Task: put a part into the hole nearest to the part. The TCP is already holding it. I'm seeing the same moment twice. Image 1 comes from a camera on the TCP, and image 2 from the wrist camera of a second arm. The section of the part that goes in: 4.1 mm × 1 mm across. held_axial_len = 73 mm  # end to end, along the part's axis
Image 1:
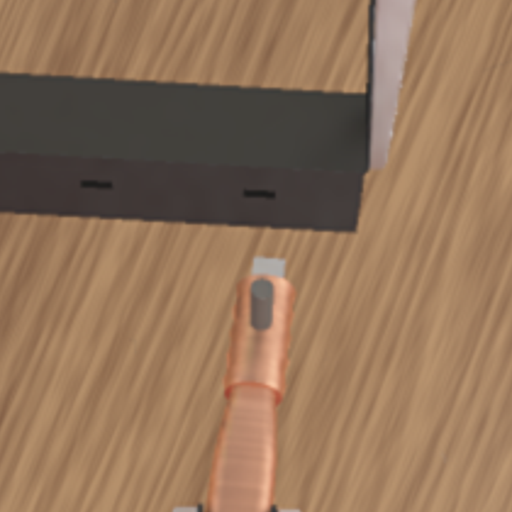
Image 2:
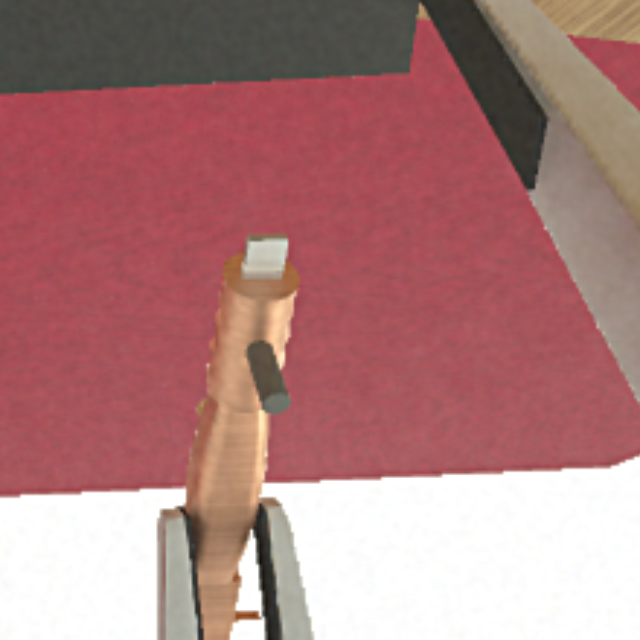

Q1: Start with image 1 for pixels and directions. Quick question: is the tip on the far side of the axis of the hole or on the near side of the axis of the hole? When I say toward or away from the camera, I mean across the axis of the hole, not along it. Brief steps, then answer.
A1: Image 1: tip at (269, 260), hole at (259, 194)
Image 2: tip at (267, 237), hole at (244, 51)
Let g be the gap along the axis, d the offset away from image 1's camera, and s the offset to the right in image 1
s ≈ 2.0 mm
In image 1 it looks 8.5 mm out along the axis: 0.73 g + 0.68 d - 0.01 s = 8.5
In image 2 it looks 18.4 mm out along the axis: 0.85 g - 0.5 d - 0.15 s = 18.4
Solving: g = 18.0 mm, d = -6.8 mm
So: Near side
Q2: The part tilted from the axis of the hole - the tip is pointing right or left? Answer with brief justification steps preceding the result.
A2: Tip at (269, 260)
30 mm back along its center line: (245, 457)
If it were straight, that would be at (258, 454)
The difference has a component of 12.4 px left
At about 8.28 px/mm, that's 12.4 / 8.28 = 1.5 mm
Its rear end leans asin(1.5 / 30) = 3° that way, so its tip points right
So: Right
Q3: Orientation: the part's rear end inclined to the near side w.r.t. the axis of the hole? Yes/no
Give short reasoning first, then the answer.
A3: If it were straight, the part would be seen about 50° from end-on
It's seen about 52° from end-on
Its rear end leans 52 - 50 = 2° to the far side, so its tip points to the near side
So: No
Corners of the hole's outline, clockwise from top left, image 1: (243, 189), (275, 191), (275, 198), (243, 196)
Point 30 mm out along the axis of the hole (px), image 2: (224, 284)
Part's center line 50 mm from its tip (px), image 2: (209, 563)
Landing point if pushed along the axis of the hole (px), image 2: (283, 87)
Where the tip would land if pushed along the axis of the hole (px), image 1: (275, 161)
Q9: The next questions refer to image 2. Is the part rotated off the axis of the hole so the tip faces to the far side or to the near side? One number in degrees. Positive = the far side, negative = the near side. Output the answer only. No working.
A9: -1
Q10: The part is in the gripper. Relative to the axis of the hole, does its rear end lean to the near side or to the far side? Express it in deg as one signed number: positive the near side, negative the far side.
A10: -1
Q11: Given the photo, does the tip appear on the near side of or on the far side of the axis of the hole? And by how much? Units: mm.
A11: Near side, 5.9 mm
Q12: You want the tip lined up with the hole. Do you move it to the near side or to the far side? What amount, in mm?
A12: Far side, 5.9 mm
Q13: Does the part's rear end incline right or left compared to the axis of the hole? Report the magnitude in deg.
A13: Left, 3°
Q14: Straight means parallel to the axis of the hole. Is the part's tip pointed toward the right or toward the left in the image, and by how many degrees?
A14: Toward the right, 3°
